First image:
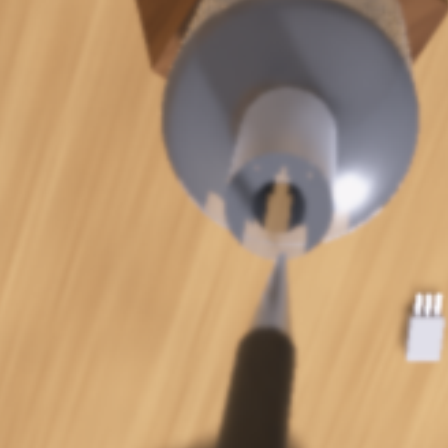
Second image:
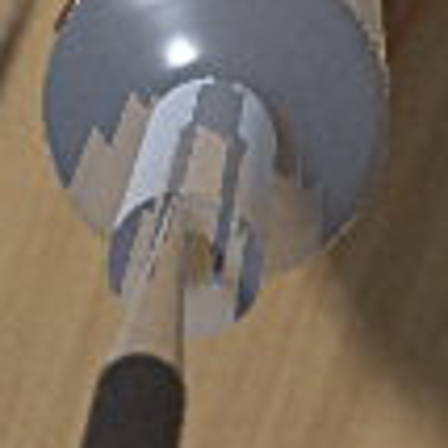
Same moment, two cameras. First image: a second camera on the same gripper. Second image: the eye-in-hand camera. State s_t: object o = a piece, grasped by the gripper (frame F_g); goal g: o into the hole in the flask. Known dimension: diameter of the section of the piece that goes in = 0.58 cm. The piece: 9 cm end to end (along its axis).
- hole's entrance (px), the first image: (279, 207)
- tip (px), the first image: (282, 256)
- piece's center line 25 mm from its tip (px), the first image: (272, 316)
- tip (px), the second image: (177, 204)
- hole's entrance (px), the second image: (185, 267)
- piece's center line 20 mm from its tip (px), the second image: (160, 293)
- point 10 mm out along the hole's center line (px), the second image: (176, 307)
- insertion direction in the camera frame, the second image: [-0.01, -0.48, 0.88]
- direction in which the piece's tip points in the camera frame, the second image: [-0.02, -0.51, 0.86]
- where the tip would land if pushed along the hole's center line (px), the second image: (178, 200)
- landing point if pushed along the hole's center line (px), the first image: (282, 254)

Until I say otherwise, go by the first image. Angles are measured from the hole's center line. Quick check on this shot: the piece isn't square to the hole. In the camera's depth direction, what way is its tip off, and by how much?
Away from the camera, 2°

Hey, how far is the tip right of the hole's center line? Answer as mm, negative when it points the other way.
+1.1

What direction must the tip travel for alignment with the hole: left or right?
left

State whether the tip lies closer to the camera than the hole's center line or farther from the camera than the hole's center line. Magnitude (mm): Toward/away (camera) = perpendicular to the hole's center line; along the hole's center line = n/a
6.0 mm farther

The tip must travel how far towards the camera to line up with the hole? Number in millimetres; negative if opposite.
+6.0

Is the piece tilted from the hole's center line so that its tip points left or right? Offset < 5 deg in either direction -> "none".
none

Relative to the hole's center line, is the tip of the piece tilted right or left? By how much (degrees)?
1 deg right
